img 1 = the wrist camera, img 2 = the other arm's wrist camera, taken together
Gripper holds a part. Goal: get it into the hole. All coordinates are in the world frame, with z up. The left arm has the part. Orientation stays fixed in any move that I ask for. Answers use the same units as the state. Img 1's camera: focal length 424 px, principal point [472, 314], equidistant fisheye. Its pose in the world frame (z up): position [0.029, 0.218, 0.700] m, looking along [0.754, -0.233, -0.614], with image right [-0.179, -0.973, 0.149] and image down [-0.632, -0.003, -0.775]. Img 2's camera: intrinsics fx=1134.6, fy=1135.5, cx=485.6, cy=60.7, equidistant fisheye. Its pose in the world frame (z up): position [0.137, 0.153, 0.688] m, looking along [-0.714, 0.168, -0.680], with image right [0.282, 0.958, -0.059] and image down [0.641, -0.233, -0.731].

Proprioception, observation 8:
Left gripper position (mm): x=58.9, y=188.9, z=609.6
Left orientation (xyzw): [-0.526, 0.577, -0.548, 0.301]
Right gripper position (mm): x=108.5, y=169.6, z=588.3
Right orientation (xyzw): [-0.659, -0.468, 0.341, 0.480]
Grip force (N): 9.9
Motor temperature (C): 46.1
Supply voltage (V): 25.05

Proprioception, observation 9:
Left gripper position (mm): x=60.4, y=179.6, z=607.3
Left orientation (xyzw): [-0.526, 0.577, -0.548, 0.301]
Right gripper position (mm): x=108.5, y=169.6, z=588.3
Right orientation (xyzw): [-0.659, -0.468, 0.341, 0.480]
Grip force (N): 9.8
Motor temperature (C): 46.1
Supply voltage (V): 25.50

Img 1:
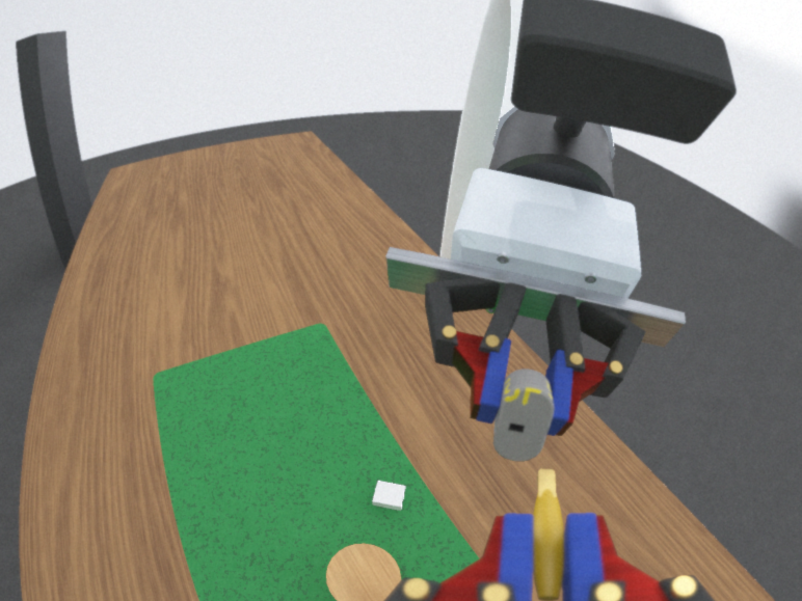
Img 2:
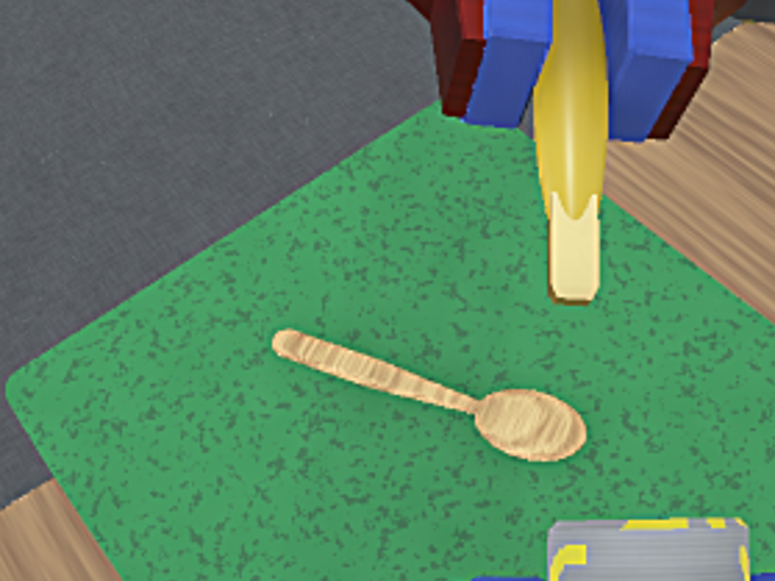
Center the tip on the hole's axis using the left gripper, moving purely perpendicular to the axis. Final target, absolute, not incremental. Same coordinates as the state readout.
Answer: x=63.4, y=187.4, z=607.9
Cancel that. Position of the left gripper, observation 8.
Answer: x=58.9, y=188.9, z=609.6
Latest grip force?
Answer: 9.8 N
